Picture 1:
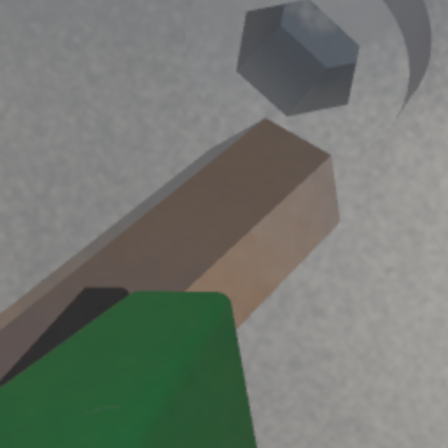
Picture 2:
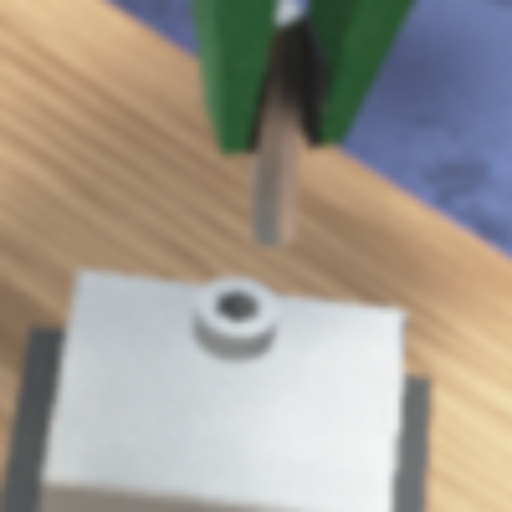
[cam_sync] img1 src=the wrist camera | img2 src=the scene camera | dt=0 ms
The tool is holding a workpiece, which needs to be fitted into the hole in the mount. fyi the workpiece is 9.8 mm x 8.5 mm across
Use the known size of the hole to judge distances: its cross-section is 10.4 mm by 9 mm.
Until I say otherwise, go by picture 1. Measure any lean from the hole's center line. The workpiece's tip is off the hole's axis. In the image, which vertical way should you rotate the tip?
Up
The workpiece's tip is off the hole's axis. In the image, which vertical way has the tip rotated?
Down
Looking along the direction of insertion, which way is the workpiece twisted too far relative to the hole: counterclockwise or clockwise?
counterclockwise
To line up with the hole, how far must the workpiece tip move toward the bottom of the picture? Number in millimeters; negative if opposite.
-1.6
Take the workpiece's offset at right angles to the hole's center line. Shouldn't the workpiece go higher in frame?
Yes
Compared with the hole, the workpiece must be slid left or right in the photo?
Left
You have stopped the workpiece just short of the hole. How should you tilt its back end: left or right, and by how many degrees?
Right, 6°
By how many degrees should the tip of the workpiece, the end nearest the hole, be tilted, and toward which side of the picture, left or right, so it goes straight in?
6° to the left
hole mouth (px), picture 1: (297, 58)
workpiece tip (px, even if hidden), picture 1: (278, 182)
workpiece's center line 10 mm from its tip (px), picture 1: (215, 240)
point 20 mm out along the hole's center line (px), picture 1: (212, 153)
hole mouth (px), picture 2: (237, 306)
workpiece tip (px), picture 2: (273, 234)
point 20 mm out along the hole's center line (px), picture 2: (248, 237)
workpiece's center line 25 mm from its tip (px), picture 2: (275, 142)
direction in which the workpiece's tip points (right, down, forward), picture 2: [0.06, 0.68, 0.73]
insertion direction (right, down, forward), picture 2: [-0.04, 0.67, 0.74]
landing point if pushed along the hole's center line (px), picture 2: (261, 309)
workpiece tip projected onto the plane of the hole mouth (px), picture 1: (360, 76)
